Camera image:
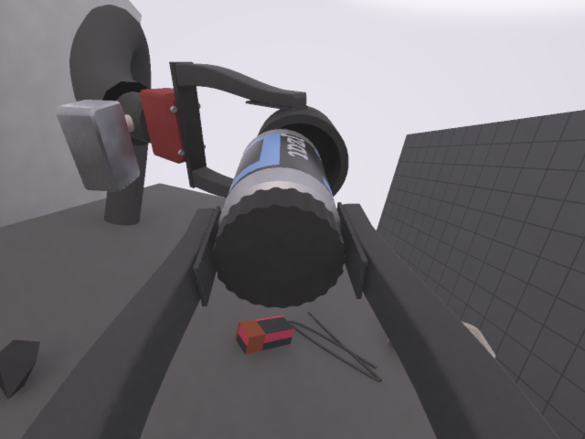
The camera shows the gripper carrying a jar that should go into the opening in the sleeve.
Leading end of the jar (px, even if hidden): (281, 169)
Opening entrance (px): (299, 166)
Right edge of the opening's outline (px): (340, 166)
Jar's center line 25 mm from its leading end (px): (280, 187)
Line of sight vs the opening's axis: 19°
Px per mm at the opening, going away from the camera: 1.7
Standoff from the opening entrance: 1.3 mm
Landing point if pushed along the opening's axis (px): (281, 168)
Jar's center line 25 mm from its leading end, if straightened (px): (279, 185)
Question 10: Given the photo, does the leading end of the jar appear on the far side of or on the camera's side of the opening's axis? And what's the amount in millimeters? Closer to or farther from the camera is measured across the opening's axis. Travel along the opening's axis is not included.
Far side, 1.1 mm
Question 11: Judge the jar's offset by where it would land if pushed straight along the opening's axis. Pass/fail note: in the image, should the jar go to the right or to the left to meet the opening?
To the right
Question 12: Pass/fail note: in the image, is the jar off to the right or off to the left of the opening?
Off to the left
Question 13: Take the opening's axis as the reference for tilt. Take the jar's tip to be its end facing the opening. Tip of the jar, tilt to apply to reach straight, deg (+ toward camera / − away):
-3°
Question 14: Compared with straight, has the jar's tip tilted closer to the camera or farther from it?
Closer to the camera.
